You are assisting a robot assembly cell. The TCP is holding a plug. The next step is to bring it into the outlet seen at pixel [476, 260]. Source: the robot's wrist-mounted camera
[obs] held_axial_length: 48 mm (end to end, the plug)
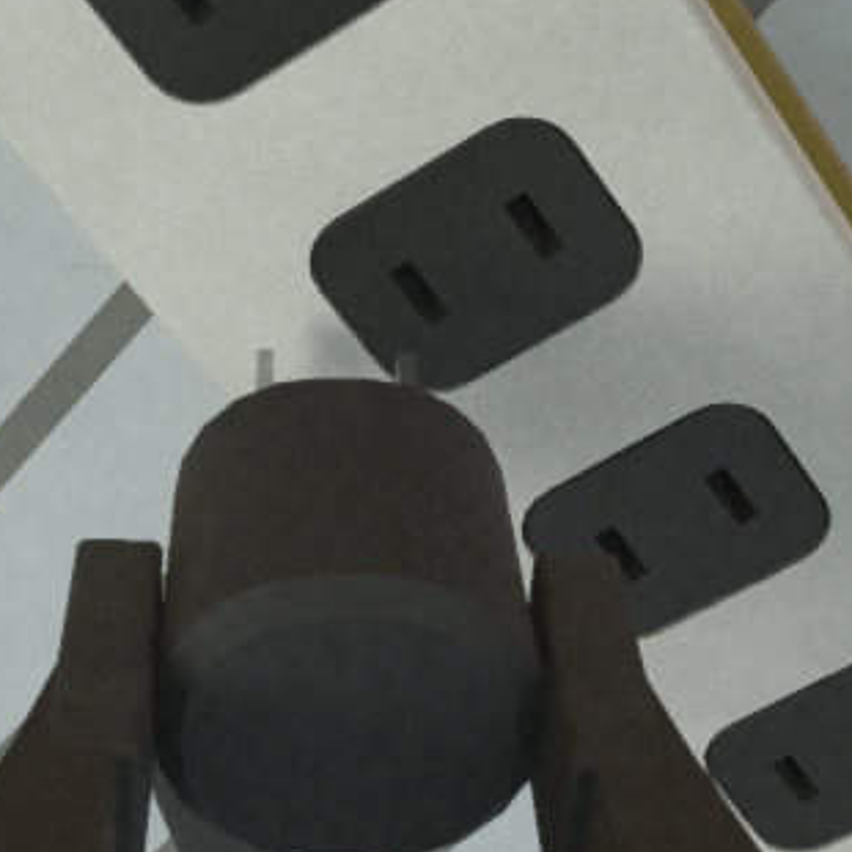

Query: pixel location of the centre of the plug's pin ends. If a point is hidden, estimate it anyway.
(333, 379)
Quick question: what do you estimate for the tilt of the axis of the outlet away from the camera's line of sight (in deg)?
31 deg
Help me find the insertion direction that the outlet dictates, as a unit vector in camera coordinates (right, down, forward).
[-0.01, -0.43, 0.90]
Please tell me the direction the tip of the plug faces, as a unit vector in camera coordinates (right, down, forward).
[-0.01, -0.38, 0.92]
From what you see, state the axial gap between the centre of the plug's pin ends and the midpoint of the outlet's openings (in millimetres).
7 mm
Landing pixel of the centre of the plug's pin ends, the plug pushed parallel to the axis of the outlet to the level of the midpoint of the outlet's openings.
(332, 337)
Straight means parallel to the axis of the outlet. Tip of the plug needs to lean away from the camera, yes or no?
No
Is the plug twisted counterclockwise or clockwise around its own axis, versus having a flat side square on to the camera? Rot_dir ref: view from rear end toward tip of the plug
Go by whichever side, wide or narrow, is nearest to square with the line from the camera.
Clockwise
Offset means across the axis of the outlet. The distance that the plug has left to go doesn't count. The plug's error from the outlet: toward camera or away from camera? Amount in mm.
Away from camera, 7 mm.
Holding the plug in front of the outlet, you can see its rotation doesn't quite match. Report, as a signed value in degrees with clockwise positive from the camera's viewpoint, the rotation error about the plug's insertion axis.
+37 degrees
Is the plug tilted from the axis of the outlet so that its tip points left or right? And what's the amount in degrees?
Left, 1 deg
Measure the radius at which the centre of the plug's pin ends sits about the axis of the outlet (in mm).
16 mm
